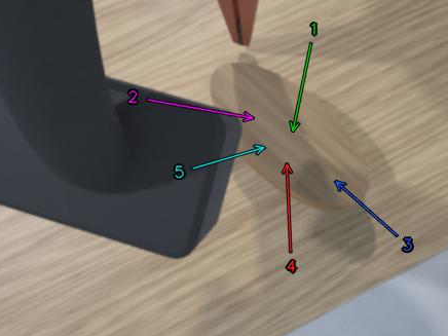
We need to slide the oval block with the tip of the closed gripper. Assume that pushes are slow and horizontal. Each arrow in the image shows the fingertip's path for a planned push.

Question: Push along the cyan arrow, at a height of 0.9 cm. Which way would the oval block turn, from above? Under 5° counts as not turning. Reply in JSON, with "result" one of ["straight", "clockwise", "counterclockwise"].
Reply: {"result": "straight"}
